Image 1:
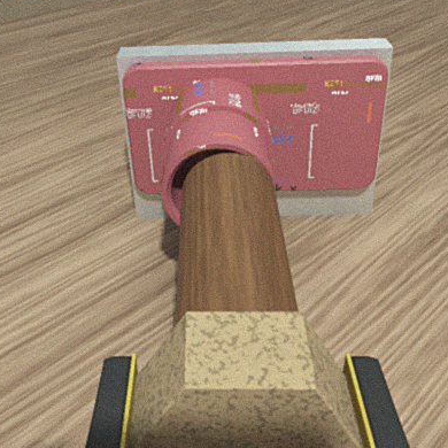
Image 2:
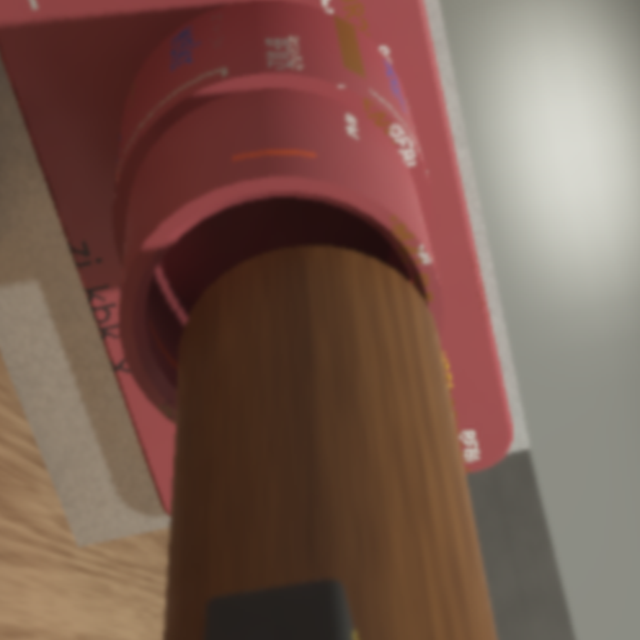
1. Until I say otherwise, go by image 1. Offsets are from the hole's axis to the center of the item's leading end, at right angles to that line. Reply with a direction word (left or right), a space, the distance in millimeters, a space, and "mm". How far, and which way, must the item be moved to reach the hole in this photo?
left 4 mm
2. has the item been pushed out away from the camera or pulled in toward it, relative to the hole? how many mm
pulled in toward the camera, 3 mm
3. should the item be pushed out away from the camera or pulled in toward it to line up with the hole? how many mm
pushed out away from the camera, 3 mm
